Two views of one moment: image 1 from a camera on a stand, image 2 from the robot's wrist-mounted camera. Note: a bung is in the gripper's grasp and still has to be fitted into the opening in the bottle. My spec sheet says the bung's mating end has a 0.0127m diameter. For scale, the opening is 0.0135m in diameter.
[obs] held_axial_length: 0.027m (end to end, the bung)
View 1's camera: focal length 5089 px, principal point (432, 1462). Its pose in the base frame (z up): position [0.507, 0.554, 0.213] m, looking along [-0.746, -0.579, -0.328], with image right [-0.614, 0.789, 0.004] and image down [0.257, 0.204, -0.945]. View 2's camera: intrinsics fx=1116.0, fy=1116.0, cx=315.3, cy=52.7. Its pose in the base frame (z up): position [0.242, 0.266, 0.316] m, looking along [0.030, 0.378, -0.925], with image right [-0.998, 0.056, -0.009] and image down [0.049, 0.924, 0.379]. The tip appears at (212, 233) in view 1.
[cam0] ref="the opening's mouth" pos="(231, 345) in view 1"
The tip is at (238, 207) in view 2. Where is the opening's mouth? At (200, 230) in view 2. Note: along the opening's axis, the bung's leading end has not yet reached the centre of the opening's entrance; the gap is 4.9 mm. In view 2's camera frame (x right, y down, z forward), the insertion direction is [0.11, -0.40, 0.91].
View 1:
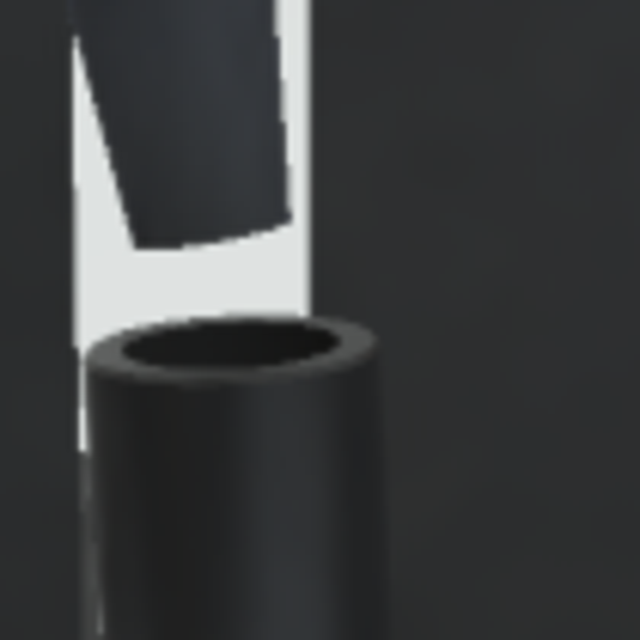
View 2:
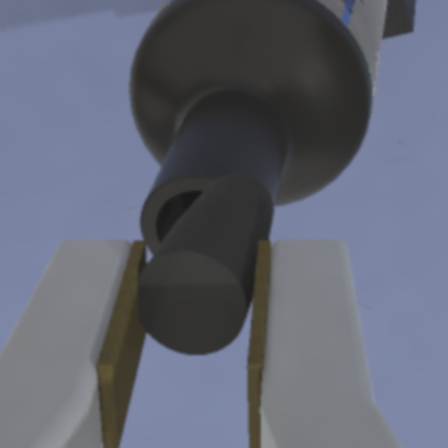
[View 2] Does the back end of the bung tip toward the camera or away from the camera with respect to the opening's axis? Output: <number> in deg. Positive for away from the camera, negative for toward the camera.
-6
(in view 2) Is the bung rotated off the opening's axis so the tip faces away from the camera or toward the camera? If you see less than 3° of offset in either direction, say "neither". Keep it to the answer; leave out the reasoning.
away
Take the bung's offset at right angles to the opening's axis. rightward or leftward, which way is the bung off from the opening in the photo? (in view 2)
rightward
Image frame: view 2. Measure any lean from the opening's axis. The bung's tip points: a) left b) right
b
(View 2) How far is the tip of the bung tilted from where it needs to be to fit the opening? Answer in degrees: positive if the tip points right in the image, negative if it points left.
+4°
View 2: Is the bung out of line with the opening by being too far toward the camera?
Yes
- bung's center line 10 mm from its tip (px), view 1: (184, 70)
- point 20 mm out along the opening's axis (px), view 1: (212, 8)
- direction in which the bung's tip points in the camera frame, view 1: [0.16, 0.92, 0.36]
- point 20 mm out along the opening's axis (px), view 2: (169, 314)
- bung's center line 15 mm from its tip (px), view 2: (213, 256)
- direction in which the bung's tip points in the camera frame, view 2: [0.14, -0.28, 0.95]
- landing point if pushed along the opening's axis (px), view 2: (244, 189)
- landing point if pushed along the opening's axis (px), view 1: (216, 311)
